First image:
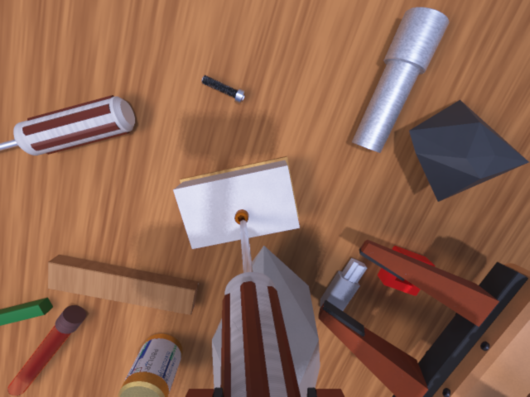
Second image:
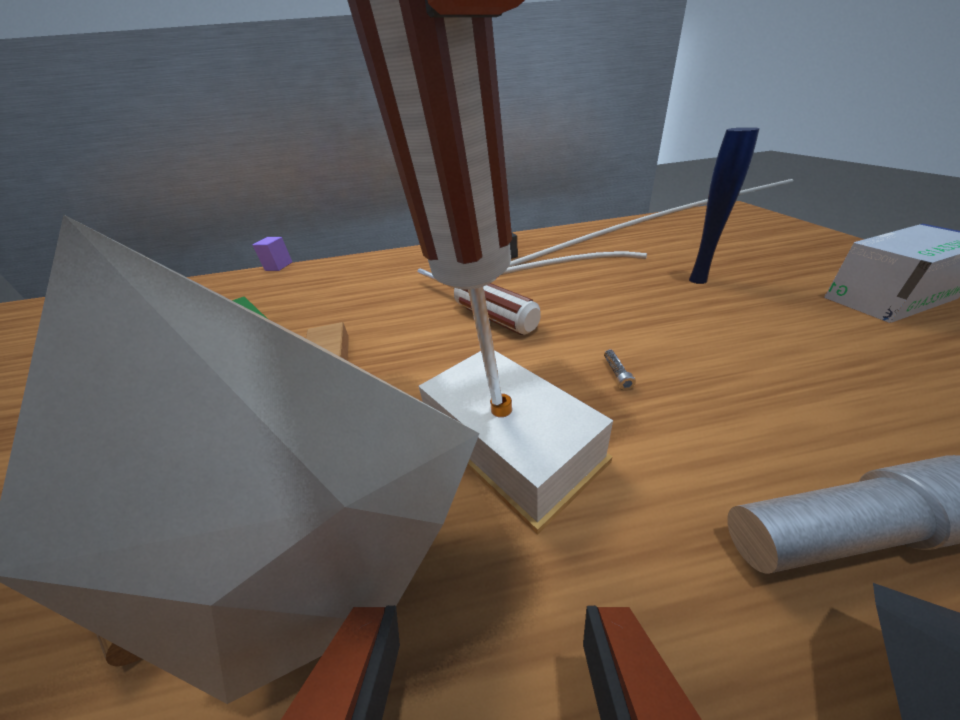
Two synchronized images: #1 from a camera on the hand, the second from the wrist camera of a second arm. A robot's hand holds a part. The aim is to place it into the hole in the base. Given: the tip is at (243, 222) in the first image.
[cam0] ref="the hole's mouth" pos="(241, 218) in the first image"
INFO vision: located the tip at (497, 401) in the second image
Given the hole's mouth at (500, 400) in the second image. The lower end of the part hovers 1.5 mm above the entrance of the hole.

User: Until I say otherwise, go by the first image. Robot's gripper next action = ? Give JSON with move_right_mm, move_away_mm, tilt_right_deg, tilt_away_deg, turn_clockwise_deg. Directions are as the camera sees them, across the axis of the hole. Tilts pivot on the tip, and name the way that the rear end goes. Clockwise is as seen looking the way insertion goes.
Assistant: {"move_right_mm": -1.6, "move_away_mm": -1.9, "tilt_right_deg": -8, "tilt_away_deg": -6, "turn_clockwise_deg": -12}
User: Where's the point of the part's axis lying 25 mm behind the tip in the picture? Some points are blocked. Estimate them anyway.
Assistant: (245, 244)
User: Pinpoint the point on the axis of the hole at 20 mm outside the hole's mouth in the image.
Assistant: (238, 231)
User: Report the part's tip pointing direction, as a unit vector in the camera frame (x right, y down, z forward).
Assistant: [-0.12, -0.41, 0.90]
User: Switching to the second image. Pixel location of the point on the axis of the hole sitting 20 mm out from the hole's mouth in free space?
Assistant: (497, 360)
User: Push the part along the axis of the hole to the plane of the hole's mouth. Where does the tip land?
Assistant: (497, 403)
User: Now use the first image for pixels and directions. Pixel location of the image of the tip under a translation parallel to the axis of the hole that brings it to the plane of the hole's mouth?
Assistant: (243, 222)
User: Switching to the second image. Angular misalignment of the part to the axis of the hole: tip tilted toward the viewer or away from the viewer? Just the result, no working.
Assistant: away
